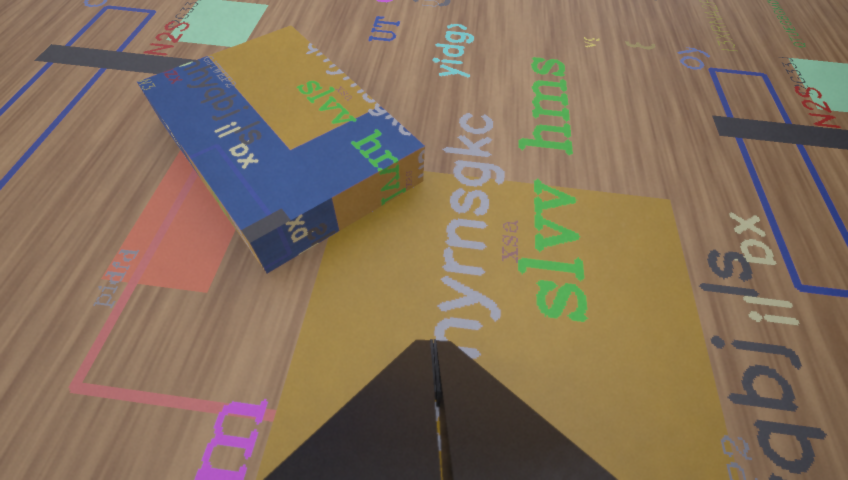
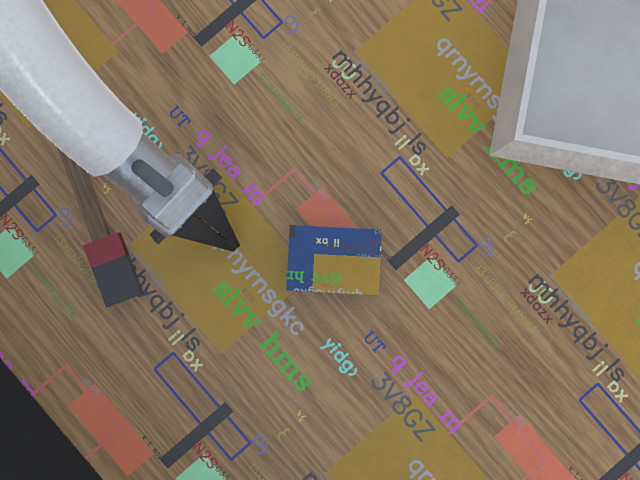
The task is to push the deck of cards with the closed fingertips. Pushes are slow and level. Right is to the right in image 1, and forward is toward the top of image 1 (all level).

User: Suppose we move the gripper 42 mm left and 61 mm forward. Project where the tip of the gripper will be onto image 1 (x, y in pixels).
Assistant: (320, 188)

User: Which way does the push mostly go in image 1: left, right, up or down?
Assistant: up

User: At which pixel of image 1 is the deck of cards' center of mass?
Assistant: (280, 131)

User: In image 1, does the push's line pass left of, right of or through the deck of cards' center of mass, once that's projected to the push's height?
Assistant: Through it

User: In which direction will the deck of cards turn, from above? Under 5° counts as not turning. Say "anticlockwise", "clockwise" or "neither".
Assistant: neither
